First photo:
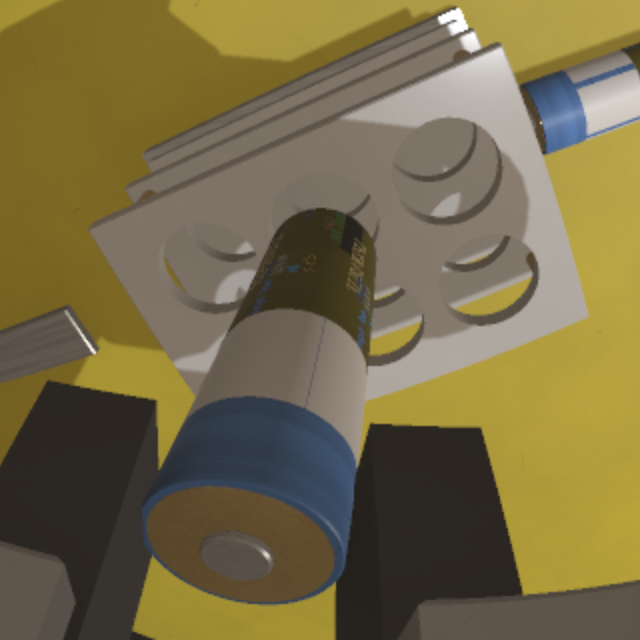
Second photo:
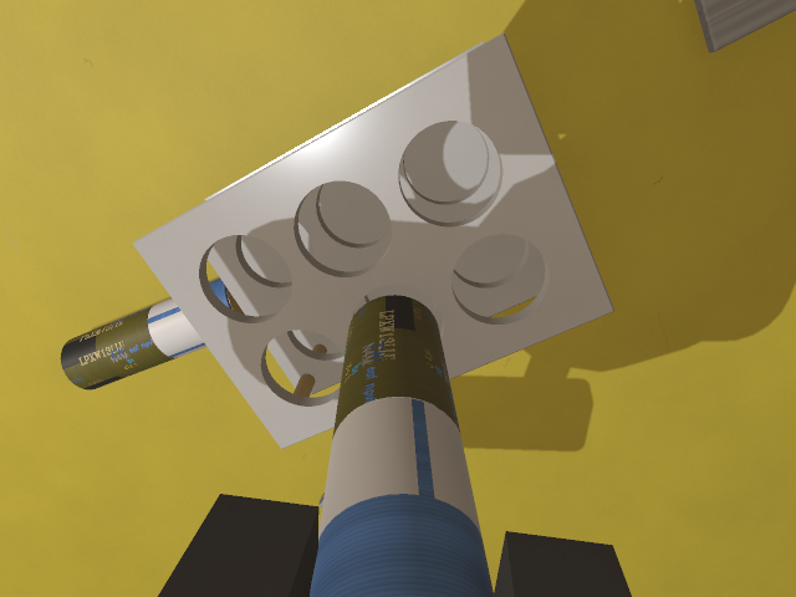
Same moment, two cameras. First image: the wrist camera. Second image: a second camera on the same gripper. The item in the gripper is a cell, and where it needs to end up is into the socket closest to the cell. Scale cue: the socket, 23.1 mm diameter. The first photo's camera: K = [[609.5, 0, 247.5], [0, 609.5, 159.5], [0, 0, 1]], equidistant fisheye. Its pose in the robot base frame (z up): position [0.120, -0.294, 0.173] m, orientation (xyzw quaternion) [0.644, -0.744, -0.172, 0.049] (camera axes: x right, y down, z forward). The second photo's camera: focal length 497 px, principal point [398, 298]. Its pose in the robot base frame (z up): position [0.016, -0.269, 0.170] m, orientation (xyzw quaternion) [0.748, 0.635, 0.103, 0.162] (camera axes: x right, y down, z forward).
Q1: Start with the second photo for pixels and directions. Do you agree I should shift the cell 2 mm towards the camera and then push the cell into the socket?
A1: Not yet. That move goes the wrong way. Swing the cell's rear end 4 degrees left, pivoting on its tip. Move the cell 2 mm away from the camera. Then slide it straight in.
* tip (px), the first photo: [322, 258]
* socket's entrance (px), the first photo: [323, 224]
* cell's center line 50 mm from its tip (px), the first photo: [276, 426]
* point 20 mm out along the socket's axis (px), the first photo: [319, 271]
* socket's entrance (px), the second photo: [397, 327]
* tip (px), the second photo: [393, 335]
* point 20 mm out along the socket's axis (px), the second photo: [392, 367]
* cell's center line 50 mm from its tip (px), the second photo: [399, 509]
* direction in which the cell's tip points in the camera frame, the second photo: [-0.02, -0.41, 0.91]
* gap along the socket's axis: 10 mm
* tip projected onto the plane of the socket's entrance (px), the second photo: [396, 318]
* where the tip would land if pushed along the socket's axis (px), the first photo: [324, 235]
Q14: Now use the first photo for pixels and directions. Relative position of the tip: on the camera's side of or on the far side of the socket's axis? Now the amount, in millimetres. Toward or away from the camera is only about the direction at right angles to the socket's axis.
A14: far side, 3 mm
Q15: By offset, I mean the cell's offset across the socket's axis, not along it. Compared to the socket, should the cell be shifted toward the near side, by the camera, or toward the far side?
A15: Toward the near side, 3 mm.
